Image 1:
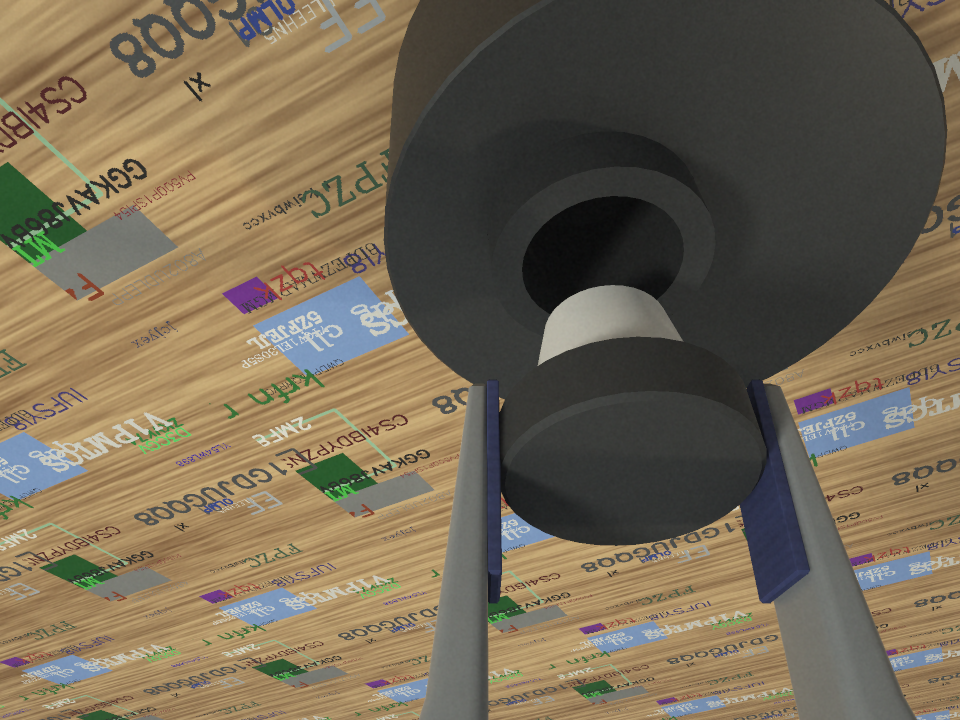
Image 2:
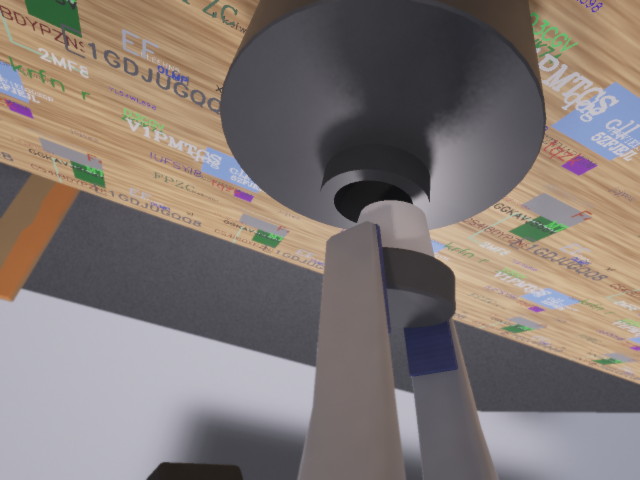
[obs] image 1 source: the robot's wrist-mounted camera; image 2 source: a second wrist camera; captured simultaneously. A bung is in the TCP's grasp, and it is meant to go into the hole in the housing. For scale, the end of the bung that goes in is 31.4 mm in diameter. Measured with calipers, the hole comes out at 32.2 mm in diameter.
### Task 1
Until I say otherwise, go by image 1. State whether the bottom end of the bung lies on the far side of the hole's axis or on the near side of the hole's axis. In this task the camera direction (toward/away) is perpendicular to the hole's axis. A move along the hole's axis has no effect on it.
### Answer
far side
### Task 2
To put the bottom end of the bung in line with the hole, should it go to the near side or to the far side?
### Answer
near side
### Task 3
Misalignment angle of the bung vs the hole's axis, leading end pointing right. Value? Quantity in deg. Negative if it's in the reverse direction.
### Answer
3
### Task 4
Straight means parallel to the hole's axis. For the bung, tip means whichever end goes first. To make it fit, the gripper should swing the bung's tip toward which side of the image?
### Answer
Left
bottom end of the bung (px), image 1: x=605, y=331
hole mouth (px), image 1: x=602, y=264
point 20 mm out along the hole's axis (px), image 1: x=621, y=335
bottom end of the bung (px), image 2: x=392, y=218
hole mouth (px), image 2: x=372, y=205
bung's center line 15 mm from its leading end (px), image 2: x=390, y=254
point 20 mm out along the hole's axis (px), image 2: x=367, y=248
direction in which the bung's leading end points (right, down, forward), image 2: [0.14, -0.89, 0.44]
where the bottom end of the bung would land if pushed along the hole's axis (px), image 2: x=394, y=199
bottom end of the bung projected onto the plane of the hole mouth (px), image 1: x=597, y=302
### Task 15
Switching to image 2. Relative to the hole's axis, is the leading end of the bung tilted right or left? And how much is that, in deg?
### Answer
2° left
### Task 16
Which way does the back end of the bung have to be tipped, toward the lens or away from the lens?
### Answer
Toward the lens
